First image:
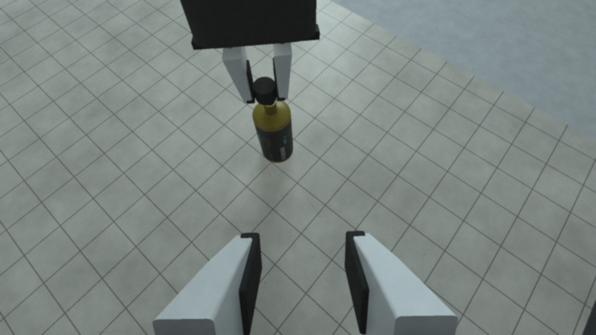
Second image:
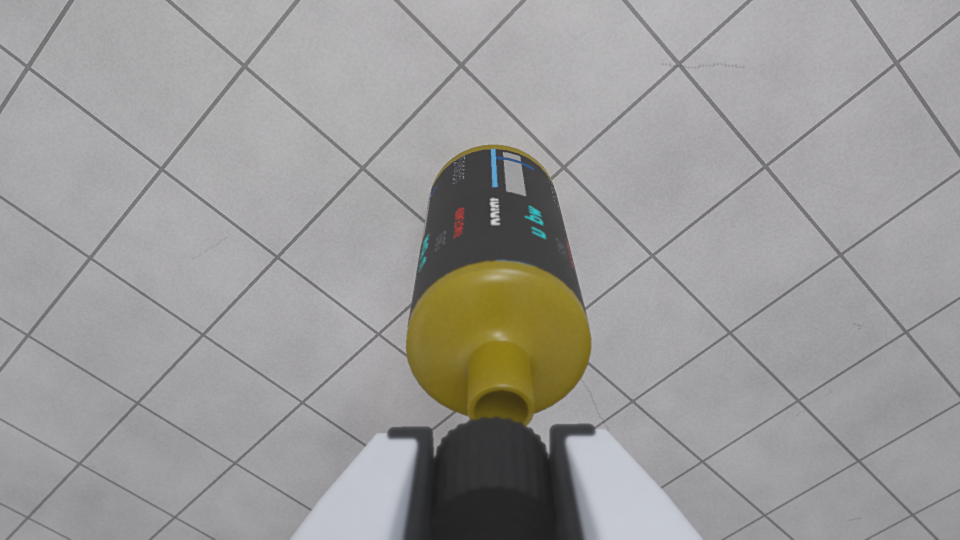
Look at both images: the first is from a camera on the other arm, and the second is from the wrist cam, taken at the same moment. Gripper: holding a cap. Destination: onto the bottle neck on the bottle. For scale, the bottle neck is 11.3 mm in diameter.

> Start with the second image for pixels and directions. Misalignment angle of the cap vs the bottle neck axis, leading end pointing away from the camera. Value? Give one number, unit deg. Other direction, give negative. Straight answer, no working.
0
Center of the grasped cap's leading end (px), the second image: (491, 460)
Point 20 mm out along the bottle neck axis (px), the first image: (266, 85)
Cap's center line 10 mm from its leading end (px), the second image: (492, 510)
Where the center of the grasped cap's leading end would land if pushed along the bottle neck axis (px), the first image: (267, 103)
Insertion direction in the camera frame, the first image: [0.02, 0.42, 0.91]
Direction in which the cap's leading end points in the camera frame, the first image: [0.02, 0.43, 0.90]
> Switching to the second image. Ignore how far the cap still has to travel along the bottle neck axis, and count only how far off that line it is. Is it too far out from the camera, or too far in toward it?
Too far out from the camera, 2.0 mm.
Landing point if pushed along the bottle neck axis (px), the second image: (490, 420)
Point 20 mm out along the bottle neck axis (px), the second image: (504, 505)
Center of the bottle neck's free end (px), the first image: (269, 101)
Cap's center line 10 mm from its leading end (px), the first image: (264, 88)
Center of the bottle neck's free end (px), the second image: (501, 411)
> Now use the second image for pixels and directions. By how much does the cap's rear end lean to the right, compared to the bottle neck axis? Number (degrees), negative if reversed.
0
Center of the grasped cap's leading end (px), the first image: (266, 96)
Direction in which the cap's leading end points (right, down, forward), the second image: [0.00, -0.49, 0.87]
